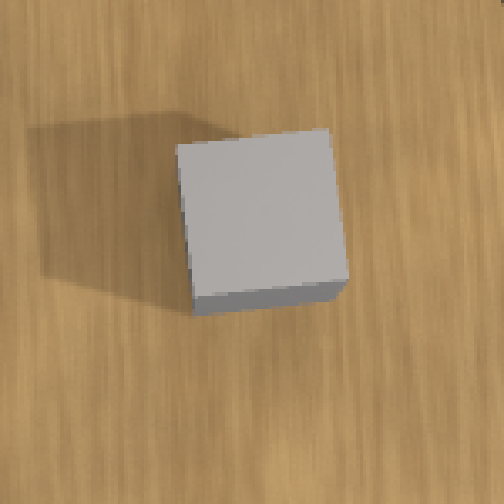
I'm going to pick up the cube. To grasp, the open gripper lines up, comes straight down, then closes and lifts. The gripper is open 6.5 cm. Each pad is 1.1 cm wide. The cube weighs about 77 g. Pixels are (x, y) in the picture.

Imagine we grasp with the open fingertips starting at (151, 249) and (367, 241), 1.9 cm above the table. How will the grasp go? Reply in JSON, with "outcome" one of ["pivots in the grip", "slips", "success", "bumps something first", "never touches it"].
{"outcome": "success"}
